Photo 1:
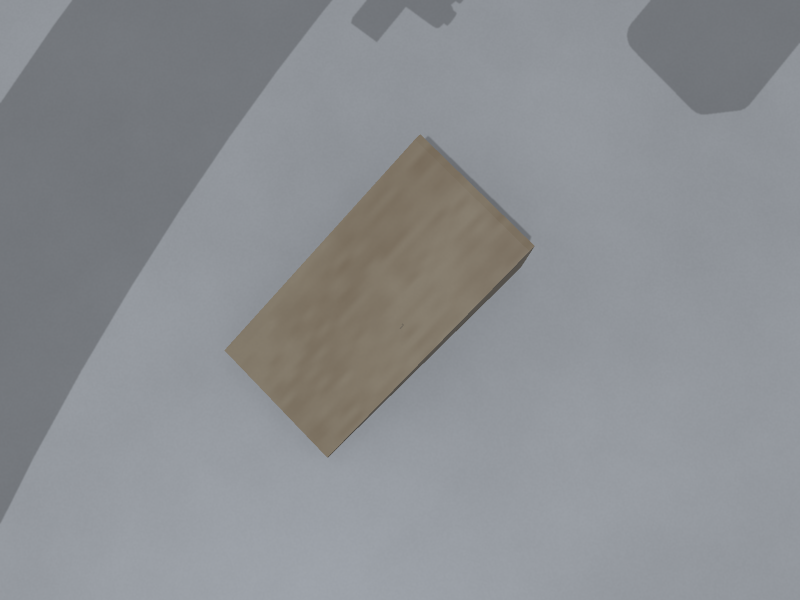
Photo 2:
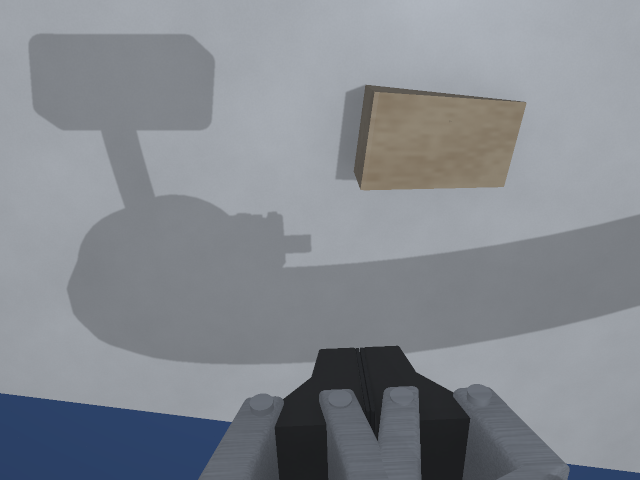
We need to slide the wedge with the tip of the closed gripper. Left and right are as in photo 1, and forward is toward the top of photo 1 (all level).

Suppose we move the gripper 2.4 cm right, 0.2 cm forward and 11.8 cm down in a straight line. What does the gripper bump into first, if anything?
Nothing
